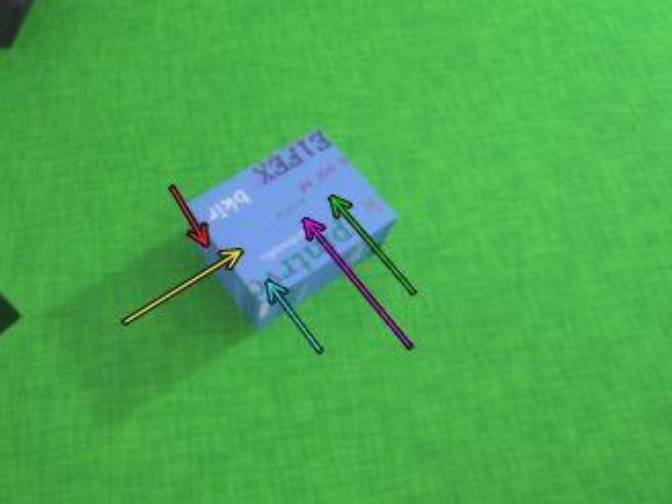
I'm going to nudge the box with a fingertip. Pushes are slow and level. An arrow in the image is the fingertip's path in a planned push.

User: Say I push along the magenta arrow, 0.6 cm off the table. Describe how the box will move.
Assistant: It slides, and turns counterclockwise by about 25° (seen from above).
